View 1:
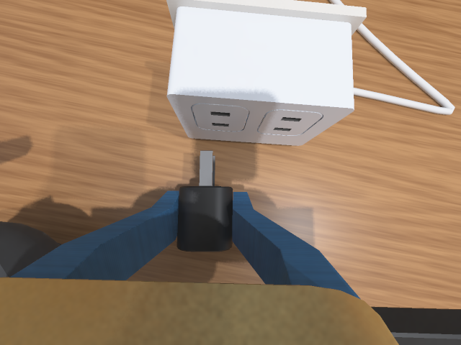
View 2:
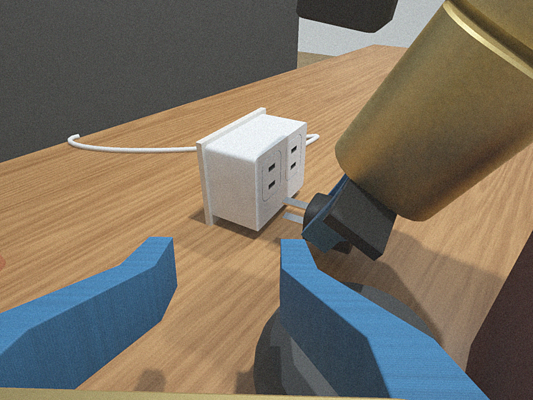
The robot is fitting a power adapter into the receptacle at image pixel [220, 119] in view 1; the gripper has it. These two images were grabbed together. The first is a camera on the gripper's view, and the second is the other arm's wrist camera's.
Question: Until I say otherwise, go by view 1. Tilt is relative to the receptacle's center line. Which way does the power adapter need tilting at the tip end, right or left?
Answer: Right
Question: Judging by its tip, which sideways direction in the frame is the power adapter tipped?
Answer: Left
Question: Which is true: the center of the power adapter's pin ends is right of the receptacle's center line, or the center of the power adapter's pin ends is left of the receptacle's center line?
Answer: left
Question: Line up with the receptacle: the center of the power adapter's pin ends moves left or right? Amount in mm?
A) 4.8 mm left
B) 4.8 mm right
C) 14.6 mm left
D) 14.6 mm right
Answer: B
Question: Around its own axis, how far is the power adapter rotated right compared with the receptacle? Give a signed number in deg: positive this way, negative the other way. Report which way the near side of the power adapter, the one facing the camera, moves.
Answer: -4
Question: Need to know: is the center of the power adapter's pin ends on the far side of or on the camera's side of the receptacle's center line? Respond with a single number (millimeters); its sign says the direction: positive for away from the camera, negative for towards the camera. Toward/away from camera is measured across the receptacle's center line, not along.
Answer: 17.5
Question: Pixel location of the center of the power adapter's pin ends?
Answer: (208, 153)
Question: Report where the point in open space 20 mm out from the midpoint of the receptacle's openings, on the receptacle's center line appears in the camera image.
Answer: (217, 162)
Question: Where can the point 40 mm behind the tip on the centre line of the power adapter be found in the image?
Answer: (206, 229)
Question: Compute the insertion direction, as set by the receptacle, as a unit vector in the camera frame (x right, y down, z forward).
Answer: [0.06, -0.99, 0.15]
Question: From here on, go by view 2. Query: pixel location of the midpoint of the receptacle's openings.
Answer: (271, 176)
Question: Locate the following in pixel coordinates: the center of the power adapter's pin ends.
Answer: (283, 207)
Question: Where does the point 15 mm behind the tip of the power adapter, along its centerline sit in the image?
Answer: (305, 214)
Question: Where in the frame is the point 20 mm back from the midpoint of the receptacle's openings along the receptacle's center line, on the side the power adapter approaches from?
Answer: (299, 184)
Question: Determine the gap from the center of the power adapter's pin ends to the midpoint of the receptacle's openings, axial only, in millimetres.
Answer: 12.4 mm
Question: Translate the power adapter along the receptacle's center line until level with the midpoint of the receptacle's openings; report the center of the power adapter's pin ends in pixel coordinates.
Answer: (267, 202)
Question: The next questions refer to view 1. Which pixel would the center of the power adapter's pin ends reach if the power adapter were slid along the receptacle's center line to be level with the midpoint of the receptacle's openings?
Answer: (210, 131)
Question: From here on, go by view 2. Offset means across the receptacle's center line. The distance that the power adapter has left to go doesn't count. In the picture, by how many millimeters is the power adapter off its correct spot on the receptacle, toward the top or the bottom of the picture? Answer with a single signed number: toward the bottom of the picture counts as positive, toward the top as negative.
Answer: +17.3 mm
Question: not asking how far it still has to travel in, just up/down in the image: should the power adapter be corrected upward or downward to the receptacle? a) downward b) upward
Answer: b
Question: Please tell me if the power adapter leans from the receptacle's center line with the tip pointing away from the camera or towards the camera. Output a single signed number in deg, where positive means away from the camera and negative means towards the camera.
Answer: -3
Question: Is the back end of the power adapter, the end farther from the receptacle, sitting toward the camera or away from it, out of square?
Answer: Away from it
